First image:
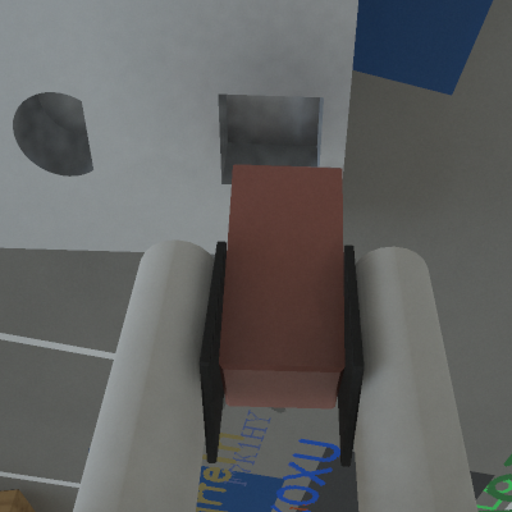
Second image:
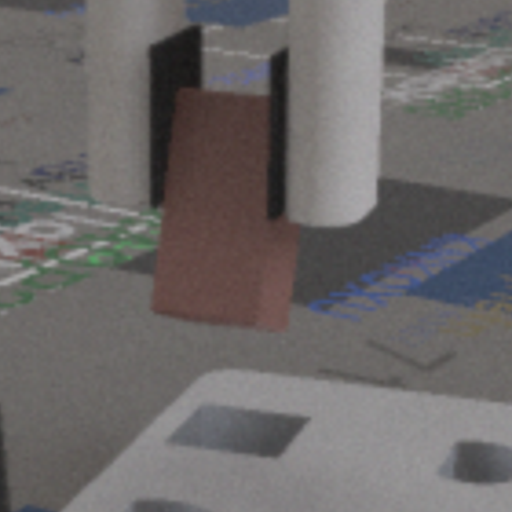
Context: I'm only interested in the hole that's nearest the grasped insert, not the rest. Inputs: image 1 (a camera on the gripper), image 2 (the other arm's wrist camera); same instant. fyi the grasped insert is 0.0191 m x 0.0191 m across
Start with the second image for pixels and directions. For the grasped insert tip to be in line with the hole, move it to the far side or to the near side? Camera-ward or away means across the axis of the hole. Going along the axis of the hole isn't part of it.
near side
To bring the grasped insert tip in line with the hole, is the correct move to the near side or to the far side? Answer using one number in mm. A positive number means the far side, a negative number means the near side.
-1.0
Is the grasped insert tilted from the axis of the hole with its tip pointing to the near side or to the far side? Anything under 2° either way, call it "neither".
near side
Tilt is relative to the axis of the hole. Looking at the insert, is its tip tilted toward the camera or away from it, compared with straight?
toward
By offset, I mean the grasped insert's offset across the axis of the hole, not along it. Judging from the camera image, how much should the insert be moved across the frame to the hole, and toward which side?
3.6 mm toward the right
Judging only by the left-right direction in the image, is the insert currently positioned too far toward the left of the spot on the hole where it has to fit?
Yes
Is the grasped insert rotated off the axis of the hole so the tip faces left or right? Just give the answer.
left
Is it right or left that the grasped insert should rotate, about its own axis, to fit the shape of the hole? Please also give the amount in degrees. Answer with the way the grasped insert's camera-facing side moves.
0°
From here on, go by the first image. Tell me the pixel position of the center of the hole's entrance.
(270, 142)
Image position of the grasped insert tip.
(286, 195)
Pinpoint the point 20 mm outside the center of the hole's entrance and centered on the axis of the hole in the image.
(266, 196)
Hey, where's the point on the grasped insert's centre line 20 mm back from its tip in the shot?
(284, 290)
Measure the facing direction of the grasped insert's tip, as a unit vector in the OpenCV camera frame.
[0.02, -0.89, 0.45]
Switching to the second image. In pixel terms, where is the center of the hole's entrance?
(239, 430)
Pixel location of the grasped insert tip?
(219, 323)
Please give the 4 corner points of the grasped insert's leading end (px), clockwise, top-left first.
(154, 313), (254, 325), (282, 333), (187, 322)
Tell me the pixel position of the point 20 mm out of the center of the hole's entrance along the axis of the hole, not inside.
(240, 322)
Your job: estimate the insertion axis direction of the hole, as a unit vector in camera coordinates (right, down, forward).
[-0.03, 0.91, 0.42]
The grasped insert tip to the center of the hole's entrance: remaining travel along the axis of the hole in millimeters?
19.4 mm
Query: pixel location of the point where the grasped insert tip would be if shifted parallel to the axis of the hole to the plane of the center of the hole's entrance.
(219, 427)
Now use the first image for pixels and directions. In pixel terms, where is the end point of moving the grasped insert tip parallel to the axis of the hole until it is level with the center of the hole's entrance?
(288, 142)
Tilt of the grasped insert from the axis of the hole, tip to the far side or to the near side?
near side
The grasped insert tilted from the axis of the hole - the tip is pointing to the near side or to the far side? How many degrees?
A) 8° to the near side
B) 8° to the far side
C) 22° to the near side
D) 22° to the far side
C
